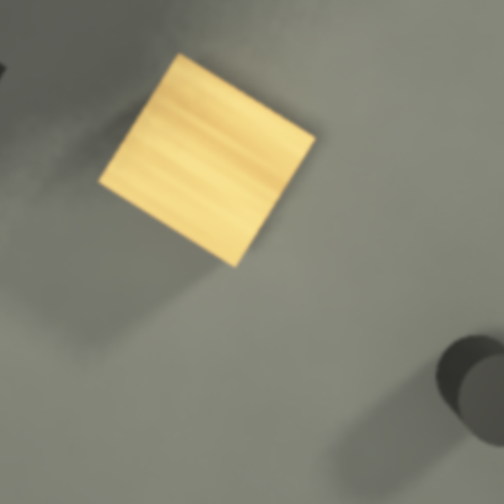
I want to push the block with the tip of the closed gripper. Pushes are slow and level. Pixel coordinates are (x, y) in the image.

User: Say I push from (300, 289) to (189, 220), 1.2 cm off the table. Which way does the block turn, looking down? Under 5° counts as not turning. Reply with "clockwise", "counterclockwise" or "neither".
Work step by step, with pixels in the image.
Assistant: In the image, it goes mostly left.
The center of mass is at (209, 160).
The push's line passes below the center of mass.
Pushing left, below the center of mass, turns it clockwise.
Answer: clockwise
